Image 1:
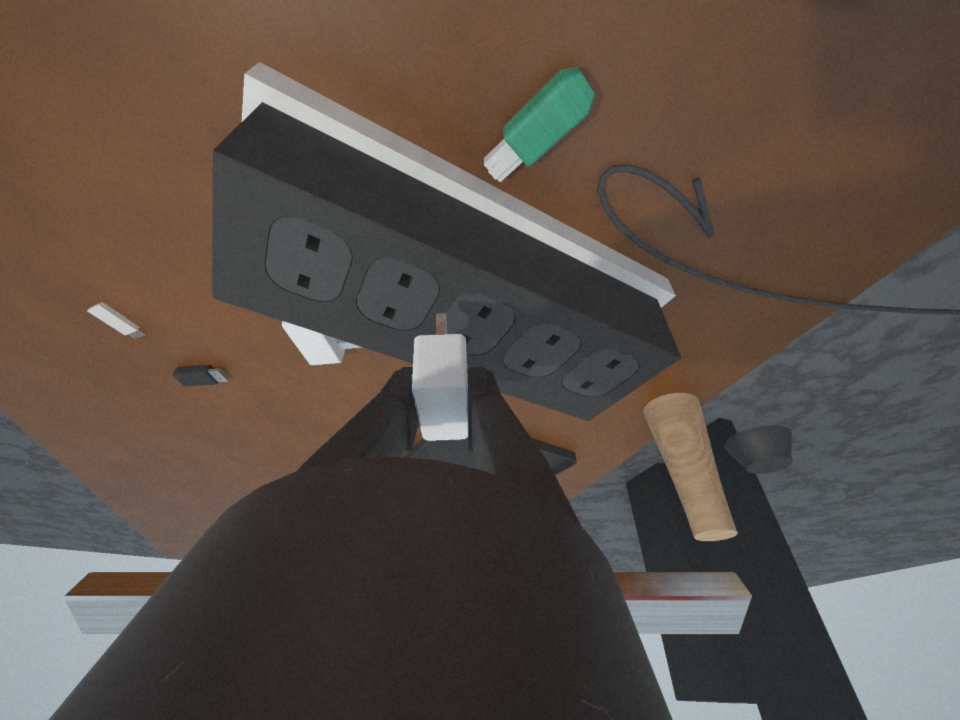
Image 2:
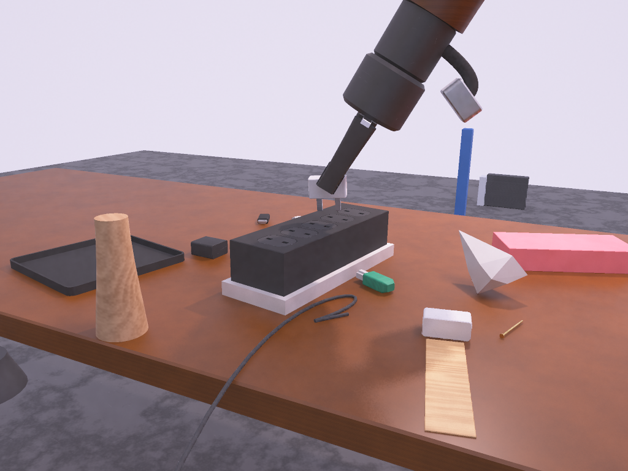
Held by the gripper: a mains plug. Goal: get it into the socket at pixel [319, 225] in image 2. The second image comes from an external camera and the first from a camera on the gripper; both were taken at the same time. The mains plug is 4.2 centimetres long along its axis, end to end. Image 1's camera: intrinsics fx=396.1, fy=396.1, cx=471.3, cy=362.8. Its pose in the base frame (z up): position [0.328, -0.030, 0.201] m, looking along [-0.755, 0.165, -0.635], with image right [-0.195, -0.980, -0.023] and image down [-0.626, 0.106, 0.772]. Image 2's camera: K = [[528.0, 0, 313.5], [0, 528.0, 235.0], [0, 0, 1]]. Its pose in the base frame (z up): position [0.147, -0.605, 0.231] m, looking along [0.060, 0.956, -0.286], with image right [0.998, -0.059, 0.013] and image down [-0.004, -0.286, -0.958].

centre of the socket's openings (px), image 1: (473, 326)
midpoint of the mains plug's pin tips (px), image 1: (442, 334)
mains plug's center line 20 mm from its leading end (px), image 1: (443, 370)
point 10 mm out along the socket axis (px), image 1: (473, 341)
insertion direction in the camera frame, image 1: [0.02, -0.77, 0.63]
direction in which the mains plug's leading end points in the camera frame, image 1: [-0.04, -0.82, 0.58]
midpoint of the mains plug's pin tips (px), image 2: (329, 210)
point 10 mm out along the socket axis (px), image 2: (319, 216)
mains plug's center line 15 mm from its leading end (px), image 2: (328, 198)
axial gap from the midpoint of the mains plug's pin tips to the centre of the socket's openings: 1.48 cm
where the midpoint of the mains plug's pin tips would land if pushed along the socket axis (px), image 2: (328, 222)
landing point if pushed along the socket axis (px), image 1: (445, 311)
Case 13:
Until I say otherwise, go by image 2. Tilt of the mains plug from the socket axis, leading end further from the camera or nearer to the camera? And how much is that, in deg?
3° further
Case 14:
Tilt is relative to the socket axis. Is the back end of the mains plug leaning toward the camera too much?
Yes
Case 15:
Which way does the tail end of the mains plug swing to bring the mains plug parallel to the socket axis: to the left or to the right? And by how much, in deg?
5° right
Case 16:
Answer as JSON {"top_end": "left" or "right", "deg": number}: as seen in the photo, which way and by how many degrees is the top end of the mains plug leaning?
{"top_end": "left", "deg": 5}
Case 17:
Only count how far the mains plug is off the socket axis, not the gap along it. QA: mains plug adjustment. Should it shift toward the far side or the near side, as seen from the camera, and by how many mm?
Near side, 12.5 mm
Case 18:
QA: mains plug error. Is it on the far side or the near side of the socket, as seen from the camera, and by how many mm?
Far side, 12.5 mm
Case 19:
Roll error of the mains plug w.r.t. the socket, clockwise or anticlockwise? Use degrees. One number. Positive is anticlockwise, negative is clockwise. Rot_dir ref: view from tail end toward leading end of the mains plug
27
